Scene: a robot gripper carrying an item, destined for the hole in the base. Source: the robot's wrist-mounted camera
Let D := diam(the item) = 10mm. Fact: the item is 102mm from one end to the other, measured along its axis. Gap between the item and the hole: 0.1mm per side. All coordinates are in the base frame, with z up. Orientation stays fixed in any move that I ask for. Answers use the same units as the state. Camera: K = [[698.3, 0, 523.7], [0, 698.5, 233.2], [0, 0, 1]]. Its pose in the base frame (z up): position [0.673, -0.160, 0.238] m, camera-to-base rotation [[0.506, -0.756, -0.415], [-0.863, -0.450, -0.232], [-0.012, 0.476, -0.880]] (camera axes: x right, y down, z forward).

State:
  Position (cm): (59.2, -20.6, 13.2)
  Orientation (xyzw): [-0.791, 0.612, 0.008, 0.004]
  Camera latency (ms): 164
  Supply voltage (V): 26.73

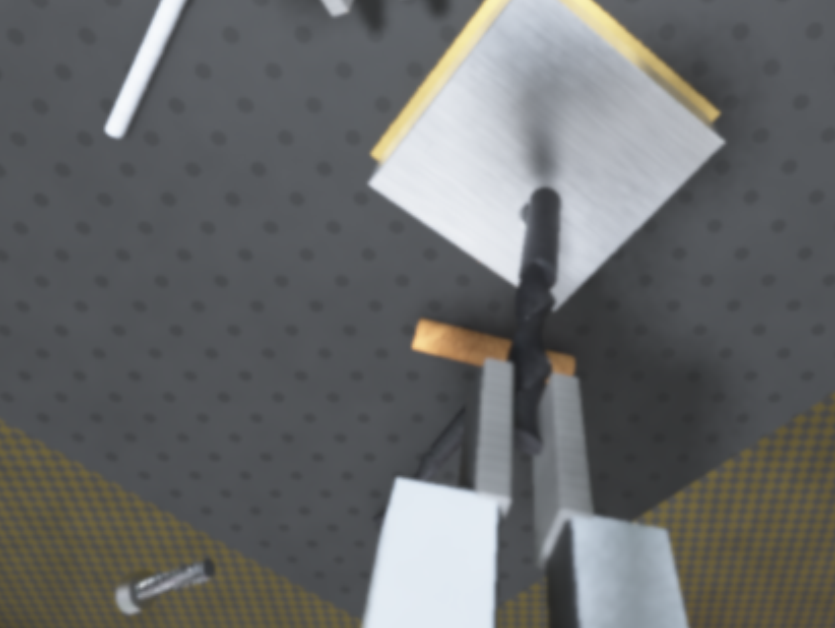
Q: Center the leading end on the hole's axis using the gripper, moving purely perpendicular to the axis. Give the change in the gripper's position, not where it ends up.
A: (-1.1, -0.3, 0.0)
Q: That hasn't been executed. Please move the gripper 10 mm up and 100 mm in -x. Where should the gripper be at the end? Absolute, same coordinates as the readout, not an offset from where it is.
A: (49.2, -20.6, 14.2)
